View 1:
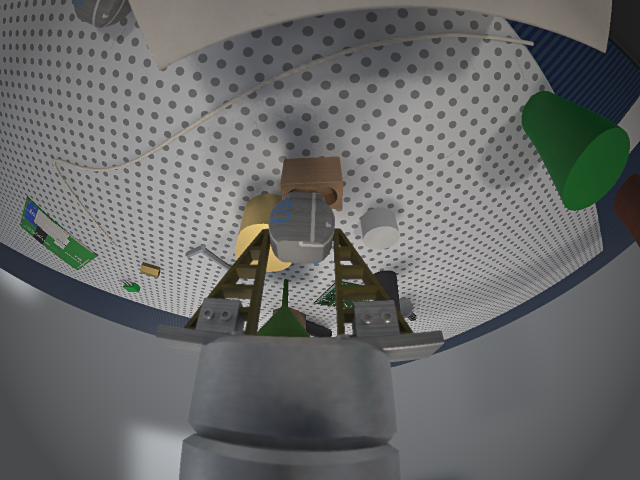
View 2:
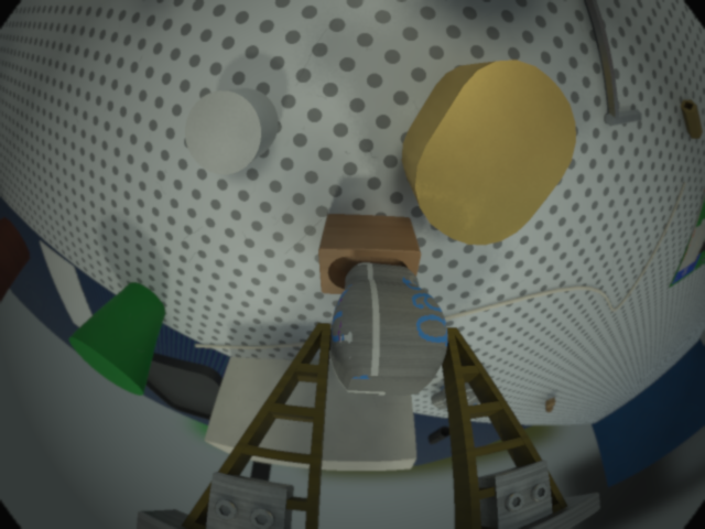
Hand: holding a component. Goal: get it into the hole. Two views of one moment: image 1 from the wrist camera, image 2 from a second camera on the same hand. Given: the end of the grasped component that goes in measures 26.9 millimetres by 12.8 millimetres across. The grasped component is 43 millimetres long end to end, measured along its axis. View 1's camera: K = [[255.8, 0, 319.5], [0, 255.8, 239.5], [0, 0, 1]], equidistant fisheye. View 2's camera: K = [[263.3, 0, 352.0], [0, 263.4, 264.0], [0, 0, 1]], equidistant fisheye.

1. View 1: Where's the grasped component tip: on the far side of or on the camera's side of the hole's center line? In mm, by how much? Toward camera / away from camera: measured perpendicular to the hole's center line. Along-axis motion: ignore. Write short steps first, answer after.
View 1: tip at x=304, y=199, hole at x=312, y=197
View 2: tip at x=381, y=275, hole at x=368, y=274
Let g be the gap along the axis, d the offset away from view 1's camera, and s the offset to the right in view 1
s ≈ -4.8 mm
In view 1 it looks 1.3 mm out along the axis: 0.68 g + 0.73 d + 0.02 s = 1.3
In view 2 it looks 0.3 mm out along the axis: 0.65 g - 0.75 d - 0.13 s = 0.3
Solving: g = 0.8 mm, d = 1.1 mm
=> Far side, 1.1 mm

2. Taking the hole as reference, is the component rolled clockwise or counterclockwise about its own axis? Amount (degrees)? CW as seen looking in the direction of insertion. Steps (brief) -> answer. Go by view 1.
Across its tip, its midline runs from x=285, y=198 to x=323, y=200
Matched to the hole, that would run from x=285, y=200 to x=323, y=198
So it's rolled about 6° clockwise
=> Clockwise, 6°

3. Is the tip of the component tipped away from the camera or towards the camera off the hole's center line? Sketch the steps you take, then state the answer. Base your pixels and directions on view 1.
If it were straight, the component would be seen about 43° from end-on
It's seen about 37° from end-on
Its tail end leans 43 - 37 = 6° towards the camera, so its tip points away from the camera
=> Away

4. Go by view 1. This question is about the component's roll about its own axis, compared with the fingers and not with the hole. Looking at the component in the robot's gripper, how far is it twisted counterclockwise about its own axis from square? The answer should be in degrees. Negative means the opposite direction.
-3

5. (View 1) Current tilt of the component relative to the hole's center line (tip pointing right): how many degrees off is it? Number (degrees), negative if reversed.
1
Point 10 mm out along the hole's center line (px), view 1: x=312, y=209
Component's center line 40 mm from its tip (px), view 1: x=300, y=248
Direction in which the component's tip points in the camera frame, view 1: [0.00, -0.72, 0.69]
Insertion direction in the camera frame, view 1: [-0.01, -0.79, 0.61]
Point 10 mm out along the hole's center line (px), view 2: x=369, y=293
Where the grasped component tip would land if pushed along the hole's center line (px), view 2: x=381, y=273
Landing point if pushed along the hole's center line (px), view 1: x=304, y=198
